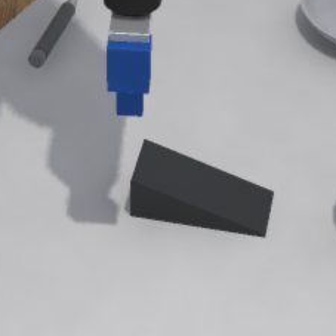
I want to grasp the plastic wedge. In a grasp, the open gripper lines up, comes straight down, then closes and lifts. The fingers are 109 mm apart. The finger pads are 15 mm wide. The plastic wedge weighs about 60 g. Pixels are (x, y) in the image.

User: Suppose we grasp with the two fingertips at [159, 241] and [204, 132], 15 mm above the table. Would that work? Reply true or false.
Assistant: true
